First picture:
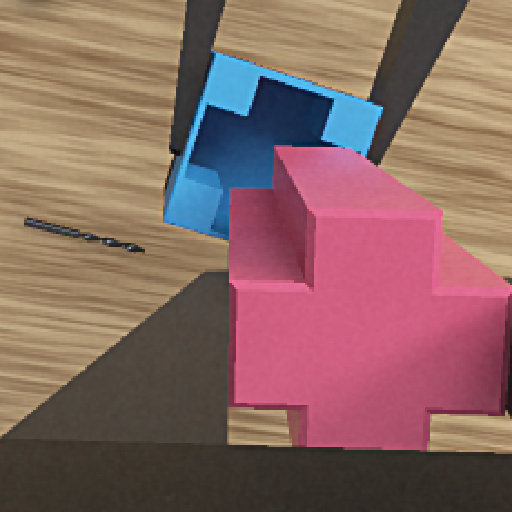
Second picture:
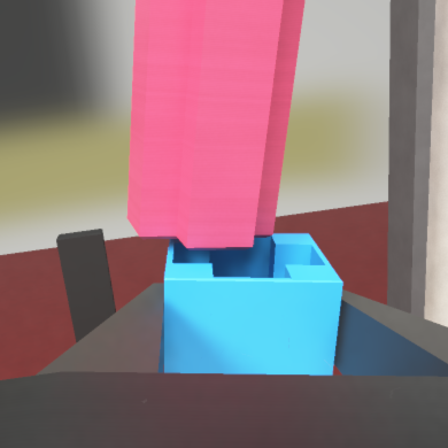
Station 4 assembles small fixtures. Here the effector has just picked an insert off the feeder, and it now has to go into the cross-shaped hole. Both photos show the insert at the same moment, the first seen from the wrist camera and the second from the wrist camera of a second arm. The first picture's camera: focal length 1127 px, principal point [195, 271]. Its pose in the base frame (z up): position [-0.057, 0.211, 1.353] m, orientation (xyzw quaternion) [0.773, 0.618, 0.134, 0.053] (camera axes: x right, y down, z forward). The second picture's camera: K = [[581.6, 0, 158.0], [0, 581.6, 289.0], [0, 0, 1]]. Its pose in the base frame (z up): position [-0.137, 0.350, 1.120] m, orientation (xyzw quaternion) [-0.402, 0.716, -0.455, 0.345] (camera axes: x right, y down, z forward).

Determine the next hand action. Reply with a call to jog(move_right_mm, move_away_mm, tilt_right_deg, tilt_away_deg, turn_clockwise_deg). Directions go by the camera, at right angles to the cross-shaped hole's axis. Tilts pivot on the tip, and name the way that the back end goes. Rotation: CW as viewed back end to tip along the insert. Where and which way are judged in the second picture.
jog(14.4, -11.2, -4, 1, 16)

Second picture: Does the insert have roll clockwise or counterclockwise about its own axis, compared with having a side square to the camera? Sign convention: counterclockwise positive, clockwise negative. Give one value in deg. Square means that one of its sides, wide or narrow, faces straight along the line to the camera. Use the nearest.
18

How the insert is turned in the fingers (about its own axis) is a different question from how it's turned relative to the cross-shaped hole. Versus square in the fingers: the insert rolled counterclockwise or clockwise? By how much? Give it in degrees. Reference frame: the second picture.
0°

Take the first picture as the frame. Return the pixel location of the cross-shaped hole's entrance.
[271, 165]

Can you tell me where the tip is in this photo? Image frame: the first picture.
[308, 226]

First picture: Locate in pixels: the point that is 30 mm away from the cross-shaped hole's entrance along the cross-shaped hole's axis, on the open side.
[283, 180]

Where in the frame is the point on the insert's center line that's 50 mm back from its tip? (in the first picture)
[324, 258]

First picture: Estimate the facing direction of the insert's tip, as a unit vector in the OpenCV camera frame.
[0.03, -0.18, 0.98]

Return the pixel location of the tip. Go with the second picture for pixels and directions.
[198, 230]

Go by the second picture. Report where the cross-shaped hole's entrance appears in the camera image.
[245, 253]

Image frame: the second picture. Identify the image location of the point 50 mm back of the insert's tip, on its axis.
[213, 57]

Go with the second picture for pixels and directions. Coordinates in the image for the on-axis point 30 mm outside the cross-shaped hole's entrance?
[250, 148]

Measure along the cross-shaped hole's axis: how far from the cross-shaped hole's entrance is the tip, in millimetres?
4 mm

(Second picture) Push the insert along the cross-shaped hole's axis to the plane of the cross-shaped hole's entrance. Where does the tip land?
[197, 241]

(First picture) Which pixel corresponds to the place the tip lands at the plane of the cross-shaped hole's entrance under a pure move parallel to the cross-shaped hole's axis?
[307, 223]

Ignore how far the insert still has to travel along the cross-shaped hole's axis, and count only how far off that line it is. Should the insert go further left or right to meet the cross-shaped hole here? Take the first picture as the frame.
left

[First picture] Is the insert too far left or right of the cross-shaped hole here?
right
